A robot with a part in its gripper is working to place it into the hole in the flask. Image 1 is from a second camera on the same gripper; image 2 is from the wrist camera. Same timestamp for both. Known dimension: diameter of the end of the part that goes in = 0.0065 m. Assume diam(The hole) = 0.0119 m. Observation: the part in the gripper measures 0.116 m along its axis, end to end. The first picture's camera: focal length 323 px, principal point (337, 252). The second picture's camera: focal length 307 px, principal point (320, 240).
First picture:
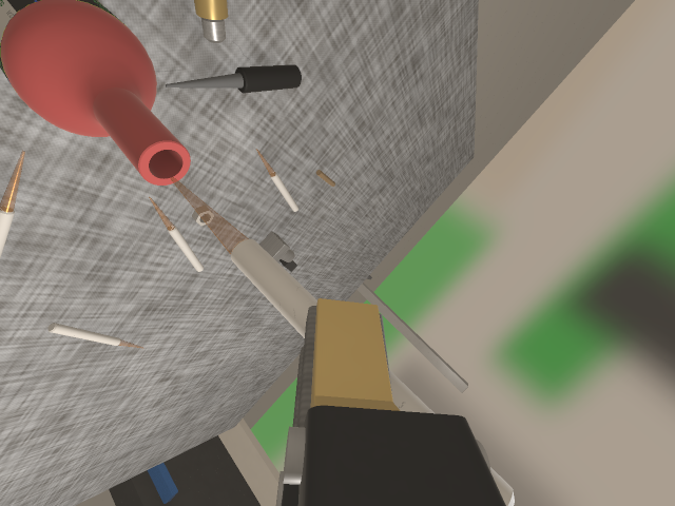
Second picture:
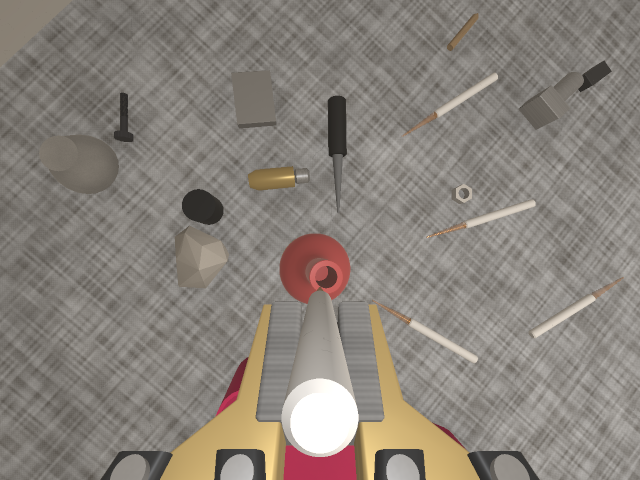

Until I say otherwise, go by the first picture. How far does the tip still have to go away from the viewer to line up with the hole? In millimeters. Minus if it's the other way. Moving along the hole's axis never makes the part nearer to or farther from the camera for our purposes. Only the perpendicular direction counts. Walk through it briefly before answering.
Tip at (172, 178), hole at (166, 164)
Gap along the axis ≈ 14.7 mm
Pushed straight in, it lands at (152, 155)
Its miss has a component of 15.8 px toward the viewer
Scale that way ≈ 2.61 px/mm
Offset = 15.8 / 2.61 = 6.1 mm
So: 6.1
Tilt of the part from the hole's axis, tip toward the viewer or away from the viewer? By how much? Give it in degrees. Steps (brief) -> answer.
If it were straight, the part would be seen about 40° from end-on
It's seen about 36° from end-on
Its back end leans 40 - 36 = 4° toward the viewer, so its tip points away from the viewer
So: Away, 4°
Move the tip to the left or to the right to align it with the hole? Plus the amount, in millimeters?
Right, 1.5 mm
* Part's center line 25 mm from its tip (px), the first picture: (212, 219)
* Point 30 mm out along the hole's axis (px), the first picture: (209, 214)
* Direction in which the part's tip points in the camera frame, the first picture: [-0.69, -0.57, 0.45]
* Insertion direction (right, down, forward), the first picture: [-0.67, -0.64, 0.39]
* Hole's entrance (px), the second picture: (326, 277)
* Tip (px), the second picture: (320, 288)
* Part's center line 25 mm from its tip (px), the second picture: (320, 295)
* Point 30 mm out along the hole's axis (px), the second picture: (334, 282)
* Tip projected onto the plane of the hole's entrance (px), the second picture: (317, 284)
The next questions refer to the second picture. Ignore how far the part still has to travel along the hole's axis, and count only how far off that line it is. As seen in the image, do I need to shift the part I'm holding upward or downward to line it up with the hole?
upward
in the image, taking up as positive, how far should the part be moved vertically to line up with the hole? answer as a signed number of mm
+4.0 mm
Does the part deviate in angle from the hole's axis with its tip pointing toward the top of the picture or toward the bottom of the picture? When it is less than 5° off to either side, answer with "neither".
neither
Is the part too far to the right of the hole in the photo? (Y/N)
N
